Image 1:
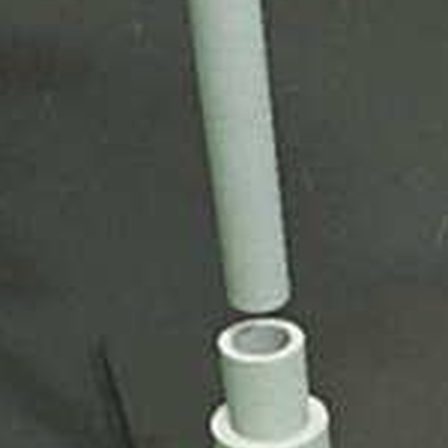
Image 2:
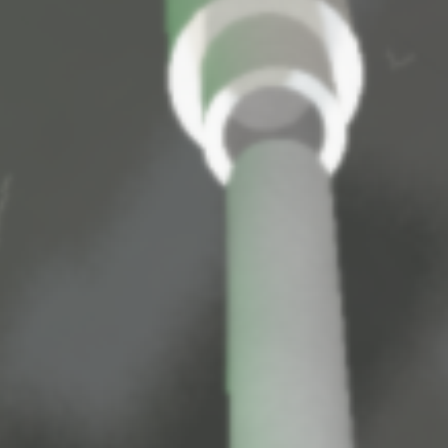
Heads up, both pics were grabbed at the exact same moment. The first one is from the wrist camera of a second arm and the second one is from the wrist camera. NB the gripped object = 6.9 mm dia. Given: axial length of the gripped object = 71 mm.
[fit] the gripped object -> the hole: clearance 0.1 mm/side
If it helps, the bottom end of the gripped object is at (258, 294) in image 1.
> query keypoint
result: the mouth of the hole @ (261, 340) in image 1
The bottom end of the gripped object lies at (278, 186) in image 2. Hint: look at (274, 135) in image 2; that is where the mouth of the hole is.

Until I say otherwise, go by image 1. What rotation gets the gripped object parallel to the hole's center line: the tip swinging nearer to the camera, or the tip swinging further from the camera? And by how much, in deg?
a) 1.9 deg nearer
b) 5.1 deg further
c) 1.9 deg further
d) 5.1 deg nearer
d
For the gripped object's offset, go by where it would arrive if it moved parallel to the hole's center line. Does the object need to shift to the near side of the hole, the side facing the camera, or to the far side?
far
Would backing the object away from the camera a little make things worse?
No
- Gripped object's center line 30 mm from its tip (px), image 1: (230, 51)
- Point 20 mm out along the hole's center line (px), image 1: (244, 183)
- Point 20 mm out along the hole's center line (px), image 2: (291, 254)
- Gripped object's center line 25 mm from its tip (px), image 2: (288, 383)
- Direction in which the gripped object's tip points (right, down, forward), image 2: [0.00, -0.56, 0.83]
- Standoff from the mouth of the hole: 7 mm
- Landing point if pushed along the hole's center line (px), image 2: (273, 149)
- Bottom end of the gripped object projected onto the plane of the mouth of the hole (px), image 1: (263, 344)
